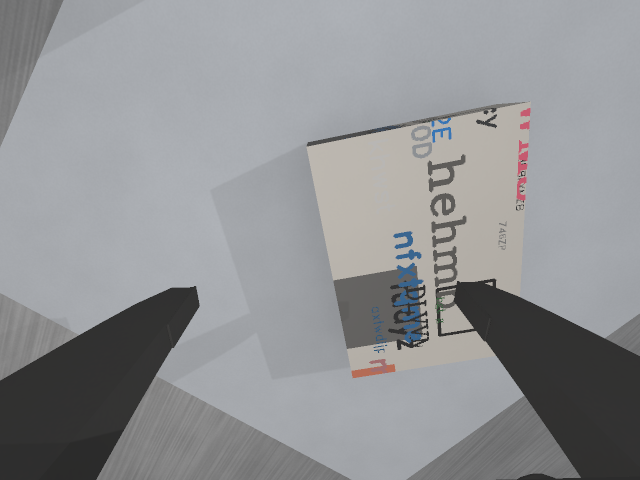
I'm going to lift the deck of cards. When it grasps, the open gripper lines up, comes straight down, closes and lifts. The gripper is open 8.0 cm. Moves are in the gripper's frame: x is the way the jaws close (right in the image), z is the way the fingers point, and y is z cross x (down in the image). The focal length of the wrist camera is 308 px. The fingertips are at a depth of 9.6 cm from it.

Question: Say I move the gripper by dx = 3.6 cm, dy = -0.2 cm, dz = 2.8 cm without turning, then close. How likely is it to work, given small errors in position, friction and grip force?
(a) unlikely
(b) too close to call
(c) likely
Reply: c
